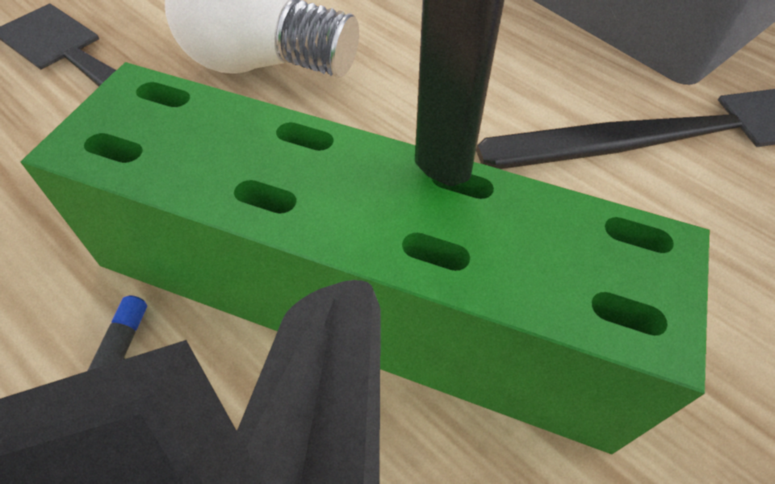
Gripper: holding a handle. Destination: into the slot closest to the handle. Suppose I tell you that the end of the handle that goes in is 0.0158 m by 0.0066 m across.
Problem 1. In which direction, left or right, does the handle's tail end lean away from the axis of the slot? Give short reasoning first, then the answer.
Bottom at [441, 176]
30 mm back along its center line: [451, 88]
If it were straight, that would be at [457, 84]
The difference has a component of 4.3 px left
At about 4.59 px/mm, that's 4.3 / 4.59 = 0.9 mm
Its tail end leans asin(0.9 / 30) = 2° that way, so its bottom points right
So: Left
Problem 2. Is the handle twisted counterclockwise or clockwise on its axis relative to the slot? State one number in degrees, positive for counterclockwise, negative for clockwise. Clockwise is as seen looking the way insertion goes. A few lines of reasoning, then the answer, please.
Across its bottom, its midline runs from [425, 169] to [457, 183]
Matched to the slot, that would run from [424, 171] to [458, 180]
So it's rolled about 10° clockwise
So: -10
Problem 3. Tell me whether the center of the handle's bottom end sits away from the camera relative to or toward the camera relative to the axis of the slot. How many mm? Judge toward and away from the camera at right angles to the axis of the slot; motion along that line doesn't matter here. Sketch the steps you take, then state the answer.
Bottom at [441, 176], slot at [462, 182]
Gap along the axis ≈ 0.3 mm
Pushed straight in, it lands at [441, 176]
Its miss has a component of 2.0 px away from the camera
Scale that way ≈ 2.83 px/mm
Offset = 2.0 / 2.83 = 0.7 mm
So: Away, 0.7 mm
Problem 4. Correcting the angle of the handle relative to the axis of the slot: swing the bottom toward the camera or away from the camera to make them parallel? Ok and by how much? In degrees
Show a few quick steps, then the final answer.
Bottom at [441, 176]
30 mm back along its center line: [451, 88]
If it were straight, that would be at [457, 84]
The difference has a component of 4.3 px toward the camera
At about 2.98 px/mm, that's 4.3 / 2.98 = 1.4 mm
Its tail end leans asin(1.4 / 30) = 3° that way, so its bottom points away from the camera
So: Toward, 3 degrees
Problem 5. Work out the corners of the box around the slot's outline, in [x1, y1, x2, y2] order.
[431, 167, 493, 199]
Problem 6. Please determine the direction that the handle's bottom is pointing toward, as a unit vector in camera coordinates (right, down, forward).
[0.01, 0.54, 0.84]
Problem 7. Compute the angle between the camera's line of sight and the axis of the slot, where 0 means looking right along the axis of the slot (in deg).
42 degrees
